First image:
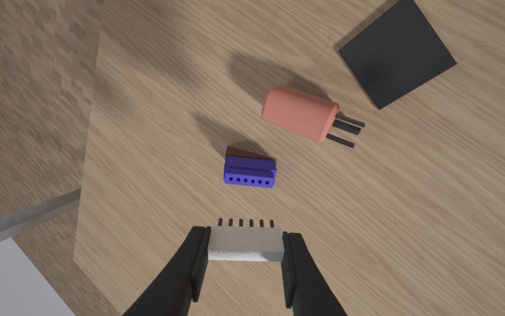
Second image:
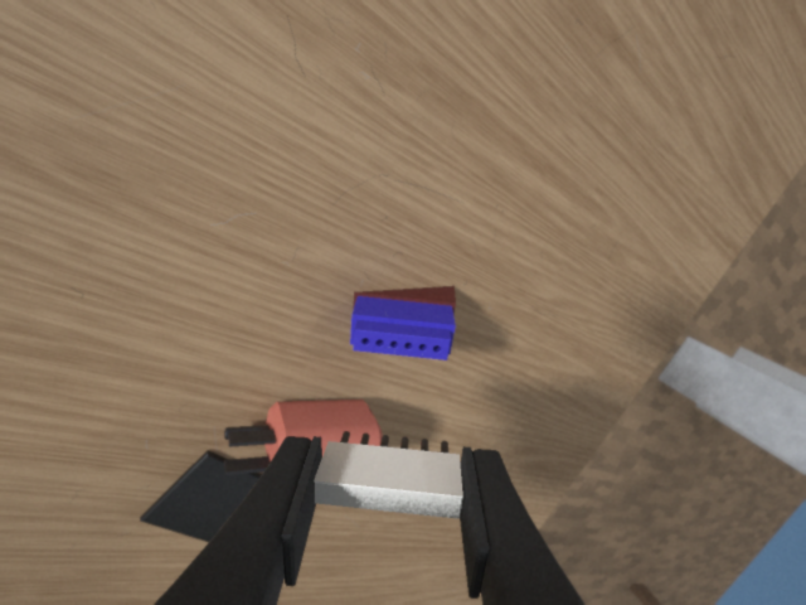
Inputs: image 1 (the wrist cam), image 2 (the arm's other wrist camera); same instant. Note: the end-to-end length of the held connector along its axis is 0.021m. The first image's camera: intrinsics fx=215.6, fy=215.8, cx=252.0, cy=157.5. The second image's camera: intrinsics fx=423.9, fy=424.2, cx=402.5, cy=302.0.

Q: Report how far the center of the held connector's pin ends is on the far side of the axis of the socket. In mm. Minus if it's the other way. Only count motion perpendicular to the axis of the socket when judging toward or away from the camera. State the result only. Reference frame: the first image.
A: -2
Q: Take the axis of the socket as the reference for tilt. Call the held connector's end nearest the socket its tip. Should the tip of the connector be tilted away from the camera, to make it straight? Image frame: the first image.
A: Yes
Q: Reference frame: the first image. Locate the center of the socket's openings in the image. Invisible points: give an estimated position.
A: (249, 180)
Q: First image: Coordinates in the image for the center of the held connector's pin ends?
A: (246, 220)
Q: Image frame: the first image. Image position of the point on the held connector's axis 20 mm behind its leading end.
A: (246, 254)
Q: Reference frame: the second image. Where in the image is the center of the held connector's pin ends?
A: (395, 438)
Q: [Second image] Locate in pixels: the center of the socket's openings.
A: (401, 345)
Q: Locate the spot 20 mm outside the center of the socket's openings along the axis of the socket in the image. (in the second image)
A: (399, 377)
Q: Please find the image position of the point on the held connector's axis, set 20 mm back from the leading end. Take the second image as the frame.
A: (387, 497)
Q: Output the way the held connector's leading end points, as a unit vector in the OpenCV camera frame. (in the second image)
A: [0.07, -0.32, 0.94]
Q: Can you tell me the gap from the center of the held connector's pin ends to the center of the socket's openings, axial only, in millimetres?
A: 45 mm
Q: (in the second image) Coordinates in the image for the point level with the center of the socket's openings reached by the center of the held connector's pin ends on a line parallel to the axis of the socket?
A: (400, 351)
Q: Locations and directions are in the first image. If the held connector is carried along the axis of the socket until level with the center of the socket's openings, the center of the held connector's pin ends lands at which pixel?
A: (249, 177)
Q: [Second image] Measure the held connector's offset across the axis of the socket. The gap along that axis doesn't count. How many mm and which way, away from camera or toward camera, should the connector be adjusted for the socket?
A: 2 mm toward the camera.
